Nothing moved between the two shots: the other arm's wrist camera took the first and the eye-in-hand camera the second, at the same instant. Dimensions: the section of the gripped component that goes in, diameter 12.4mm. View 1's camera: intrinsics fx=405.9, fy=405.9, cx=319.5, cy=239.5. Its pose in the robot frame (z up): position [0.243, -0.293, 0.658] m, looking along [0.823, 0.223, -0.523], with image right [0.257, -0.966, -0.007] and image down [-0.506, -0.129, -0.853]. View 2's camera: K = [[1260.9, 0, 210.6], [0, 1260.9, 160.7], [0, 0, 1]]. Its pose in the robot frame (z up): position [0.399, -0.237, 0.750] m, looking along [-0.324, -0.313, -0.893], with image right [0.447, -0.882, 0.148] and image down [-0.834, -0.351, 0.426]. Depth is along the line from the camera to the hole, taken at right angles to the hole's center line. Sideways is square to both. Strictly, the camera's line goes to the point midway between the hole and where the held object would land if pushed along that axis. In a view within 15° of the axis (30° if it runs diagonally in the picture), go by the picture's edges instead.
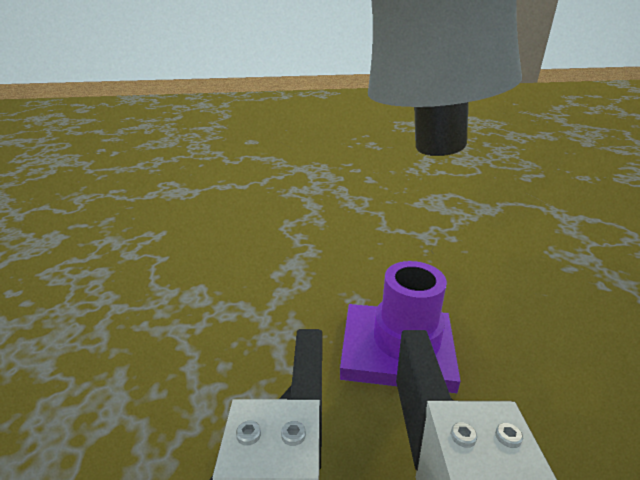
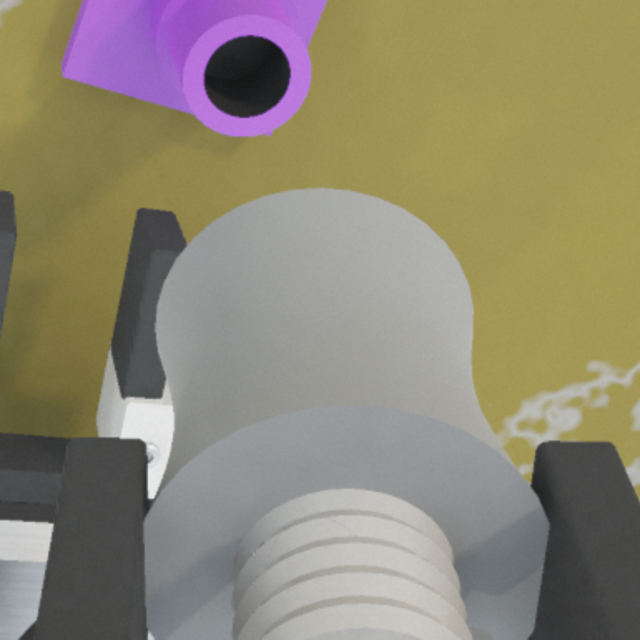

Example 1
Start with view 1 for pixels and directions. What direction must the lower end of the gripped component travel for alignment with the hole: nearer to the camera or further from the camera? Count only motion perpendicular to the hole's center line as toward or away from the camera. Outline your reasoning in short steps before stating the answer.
View 1: tip at [440, 146], hole at [415, 278]
View 2: tip at [305, 257], hole at [247, 77]
Let g be the gap along the axis, d the offset away from view 1's camera, and s the offset to the right in view 1
s ≈ 1.6 mm
In view 1 it looks 33.6 mm out along the axis: 0.81 g + 0.59 d = 33.6
In view 2 it looks 22.0 mm out along the axis: 0.4 g - 0.56 d + 0.73 s = 22.0
Solving: g = 45.1 mm, d = -5.0 mm
=> Further
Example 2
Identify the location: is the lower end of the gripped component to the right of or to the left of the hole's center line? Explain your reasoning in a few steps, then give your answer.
Tip at [440, 146], hole at [415, 278]
Gap along the axis ≈ 45.0 mm
Pushed straight in, it lands at [419, 288]
Its miss has a component of 5.2 px to the right
Scale that way ≈ 3.28 px/mm
Offset = 5.2 / 3.28 = 1.6 mm
=> Right
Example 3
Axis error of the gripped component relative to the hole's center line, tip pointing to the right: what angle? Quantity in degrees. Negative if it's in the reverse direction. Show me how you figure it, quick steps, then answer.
Tip at [440, 146]
20 mm back along its center line: [441, 62]
If it were straight, that would be at [454, 60]
The difference has a component of 12.7 px to the left
At about 4.61 px/mm, that's 12.7 / 4.61 = 2.8 mm
Its rear end leans asin(2.8 / 20) = 8° that way, so its tip points to the right
=> 8
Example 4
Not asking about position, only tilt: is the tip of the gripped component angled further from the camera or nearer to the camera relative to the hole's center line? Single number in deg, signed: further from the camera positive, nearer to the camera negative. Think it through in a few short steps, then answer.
If it were straight, the gripped component would be seen about 72° from end-on
It's seen about 68° from end-on
Its rear end leans 72 - 68 = 4° nearer to the camera, so its tip points further from the camera
=> 4
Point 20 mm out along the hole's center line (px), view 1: [423, 223]
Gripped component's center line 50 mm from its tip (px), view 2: [341, 564]
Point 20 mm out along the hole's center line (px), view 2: [273, 132]
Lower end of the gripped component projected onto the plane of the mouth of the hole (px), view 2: [240, 108]
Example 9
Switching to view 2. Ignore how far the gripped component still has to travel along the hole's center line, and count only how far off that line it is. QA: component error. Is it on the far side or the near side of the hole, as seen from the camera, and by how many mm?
Far side, 4.2 mm
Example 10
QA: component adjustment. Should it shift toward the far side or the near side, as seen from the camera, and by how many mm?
Near side, 4.2 mm
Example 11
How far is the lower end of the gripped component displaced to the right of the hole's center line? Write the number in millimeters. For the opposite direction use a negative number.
-2.8
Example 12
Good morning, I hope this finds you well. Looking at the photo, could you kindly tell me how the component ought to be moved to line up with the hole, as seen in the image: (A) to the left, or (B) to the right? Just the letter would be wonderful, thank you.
B
